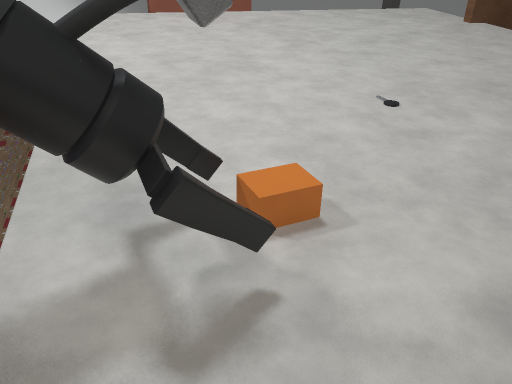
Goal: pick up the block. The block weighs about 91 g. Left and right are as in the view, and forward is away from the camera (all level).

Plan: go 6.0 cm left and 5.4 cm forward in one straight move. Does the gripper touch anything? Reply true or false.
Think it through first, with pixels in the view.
Path of the gripper's tip: [235, 199] to [172, 167]
Height above the table: 3.7 cm to 3.7 cm
Nothing is in the way.
Answer: false
